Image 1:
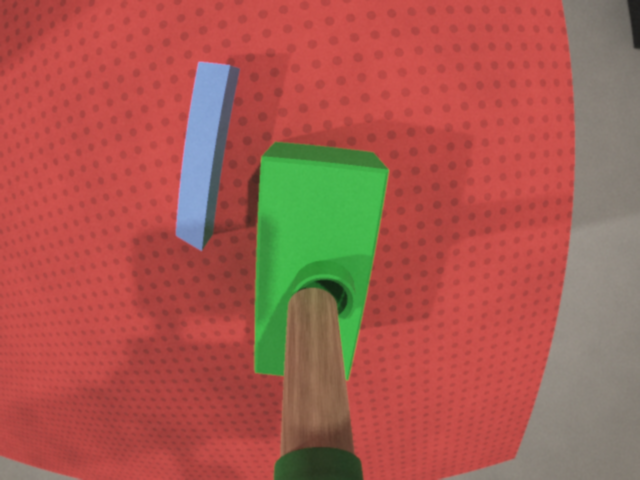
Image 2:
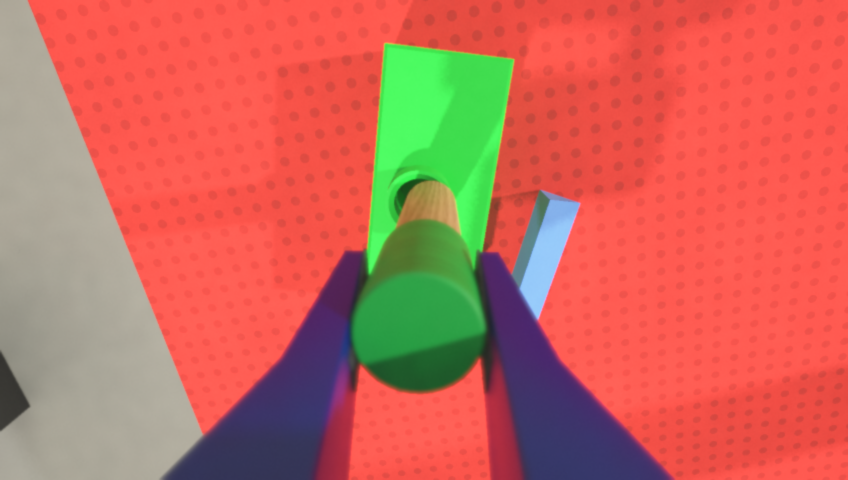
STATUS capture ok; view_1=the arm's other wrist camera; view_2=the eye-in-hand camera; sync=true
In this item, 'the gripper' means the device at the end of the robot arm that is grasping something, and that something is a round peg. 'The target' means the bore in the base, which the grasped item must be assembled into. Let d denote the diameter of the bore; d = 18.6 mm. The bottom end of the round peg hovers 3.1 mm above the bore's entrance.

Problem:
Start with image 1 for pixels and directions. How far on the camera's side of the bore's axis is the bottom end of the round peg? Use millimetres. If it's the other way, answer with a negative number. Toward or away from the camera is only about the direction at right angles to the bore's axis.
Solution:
0
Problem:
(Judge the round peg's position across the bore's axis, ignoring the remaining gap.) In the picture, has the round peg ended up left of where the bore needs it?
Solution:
Yes
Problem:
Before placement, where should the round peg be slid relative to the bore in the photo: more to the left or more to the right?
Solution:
It should be slid more to the right.
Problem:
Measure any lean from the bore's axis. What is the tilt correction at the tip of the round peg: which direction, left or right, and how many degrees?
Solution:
Right, 2°
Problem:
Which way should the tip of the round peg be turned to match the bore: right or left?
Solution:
Right
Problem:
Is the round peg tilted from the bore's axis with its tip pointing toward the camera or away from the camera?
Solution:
toward
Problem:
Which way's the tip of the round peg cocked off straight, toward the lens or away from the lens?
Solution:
Toward
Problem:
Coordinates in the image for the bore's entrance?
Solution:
(323, 303)
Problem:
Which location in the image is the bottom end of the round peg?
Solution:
(312, 308)
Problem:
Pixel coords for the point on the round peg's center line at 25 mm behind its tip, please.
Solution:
(313, 354)
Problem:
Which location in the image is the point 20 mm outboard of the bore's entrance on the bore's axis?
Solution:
(324, 335)
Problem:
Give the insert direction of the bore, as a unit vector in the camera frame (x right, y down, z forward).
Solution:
[0.00, -0.39, 0.92]
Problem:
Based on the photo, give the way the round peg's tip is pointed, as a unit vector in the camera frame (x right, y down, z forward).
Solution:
[-0.04, -0.45, 0.89]
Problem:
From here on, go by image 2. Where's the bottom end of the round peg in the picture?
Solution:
(430, 206)
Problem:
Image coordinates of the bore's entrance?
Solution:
(418, 204)
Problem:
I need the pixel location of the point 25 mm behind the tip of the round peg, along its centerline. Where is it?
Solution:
(429, 222)
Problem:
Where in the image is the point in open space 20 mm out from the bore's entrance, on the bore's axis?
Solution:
(418, 219)
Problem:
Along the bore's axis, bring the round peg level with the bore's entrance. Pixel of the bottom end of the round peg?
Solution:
(430, 203)
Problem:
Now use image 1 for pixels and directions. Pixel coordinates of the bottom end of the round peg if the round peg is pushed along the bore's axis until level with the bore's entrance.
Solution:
(312, 303)
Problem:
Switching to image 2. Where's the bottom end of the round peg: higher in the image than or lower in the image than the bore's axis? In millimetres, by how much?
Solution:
0 mm
